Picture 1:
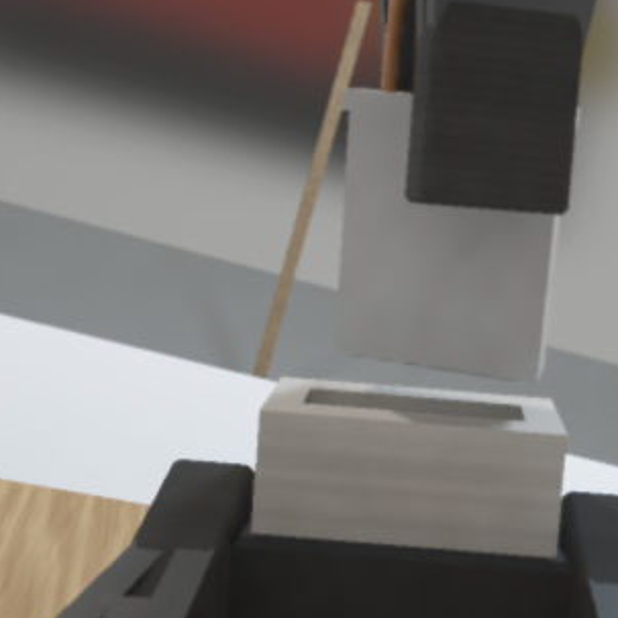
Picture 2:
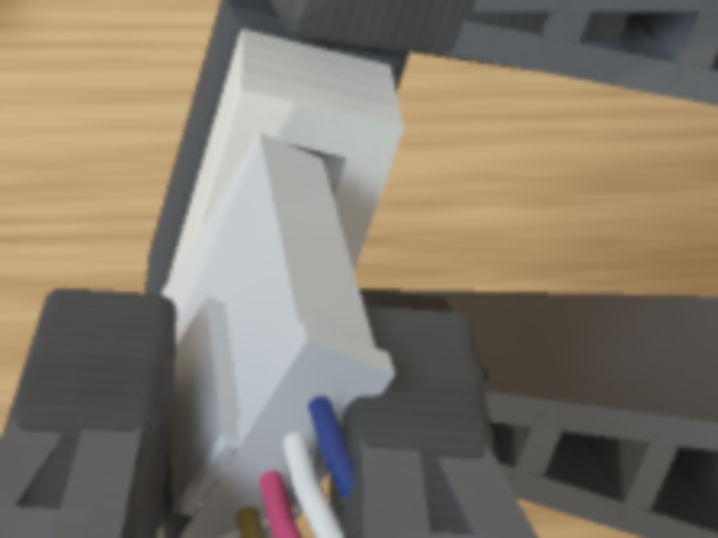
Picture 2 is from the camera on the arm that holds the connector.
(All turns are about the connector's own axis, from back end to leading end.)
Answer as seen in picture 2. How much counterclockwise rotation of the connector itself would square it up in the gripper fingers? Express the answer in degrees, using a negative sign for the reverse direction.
25
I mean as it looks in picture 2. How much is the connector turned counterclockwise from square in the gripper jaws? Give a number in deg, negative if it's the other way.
-25
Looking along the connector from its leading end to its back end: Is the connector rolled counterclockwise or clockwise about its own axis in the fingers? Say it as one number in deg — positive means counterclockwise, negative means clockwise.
25
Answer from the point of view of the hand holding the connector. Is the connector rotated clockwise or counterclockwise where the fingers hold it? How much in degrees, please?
25 degrees clockwise
